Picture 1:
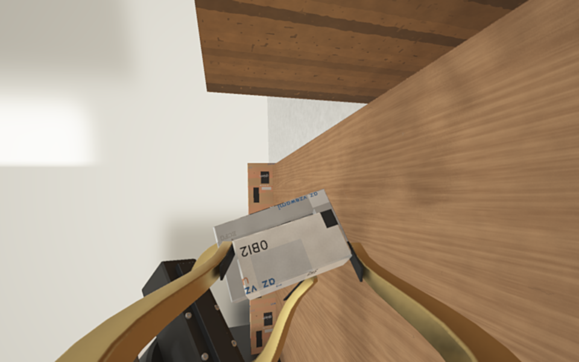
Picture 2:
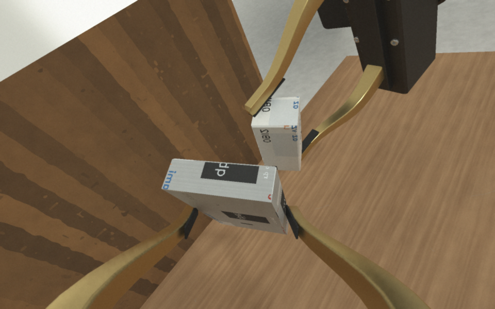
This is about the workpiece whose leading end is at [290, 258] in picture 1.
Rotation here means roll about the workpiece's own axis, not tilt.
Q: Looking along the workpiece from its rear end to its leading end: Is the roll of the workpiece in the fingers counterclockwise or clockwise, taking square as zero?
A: counterclockwise
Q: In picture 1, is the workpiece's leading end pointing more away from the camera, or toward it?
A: away
